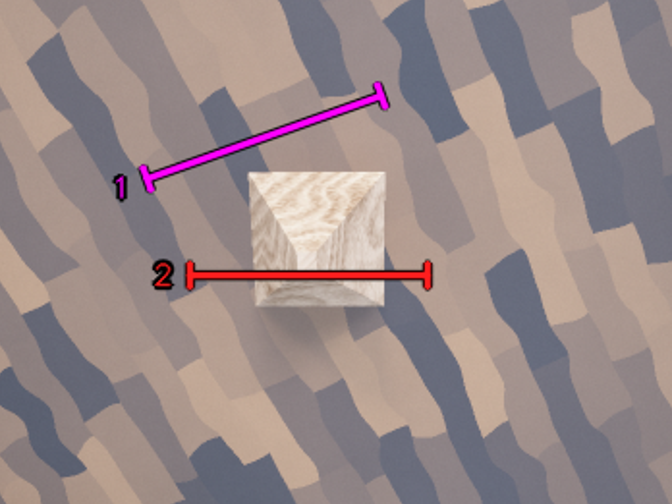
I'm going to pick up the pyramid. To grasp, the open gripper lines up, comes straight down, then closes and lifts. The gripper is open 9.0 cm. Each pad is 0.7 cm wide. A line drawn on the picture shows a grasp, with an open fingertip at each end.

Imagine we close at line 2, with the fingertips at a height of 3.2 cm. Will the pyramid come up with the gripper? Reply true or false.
true
